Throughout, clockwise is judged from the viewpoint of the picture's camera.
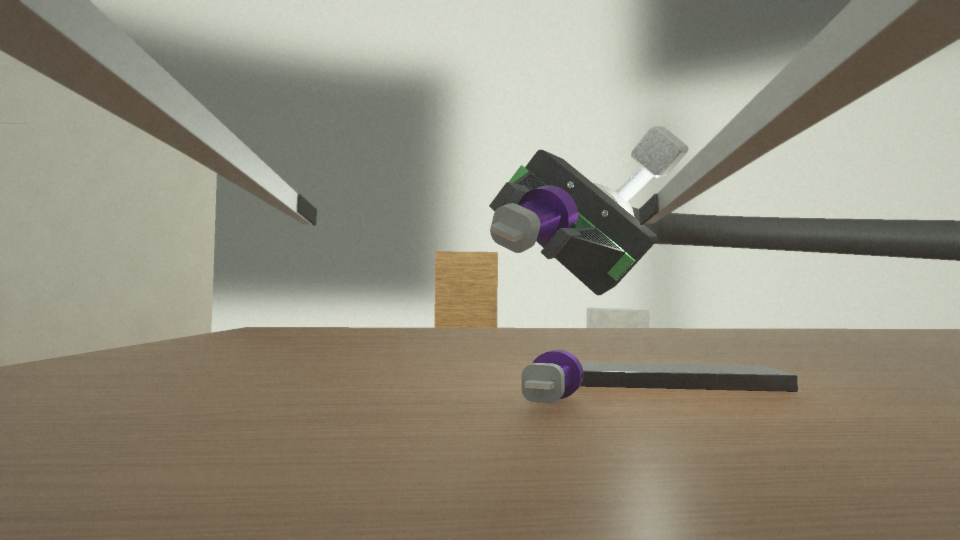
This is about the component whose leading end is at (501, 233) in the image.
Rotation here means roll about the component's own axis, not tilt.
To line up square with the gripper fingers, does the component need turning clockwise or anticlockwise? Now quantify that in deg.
Clockwise, 17.9°
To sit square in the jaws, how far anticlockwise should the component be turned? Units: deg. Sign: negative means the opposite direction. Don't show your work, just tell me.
-17.9
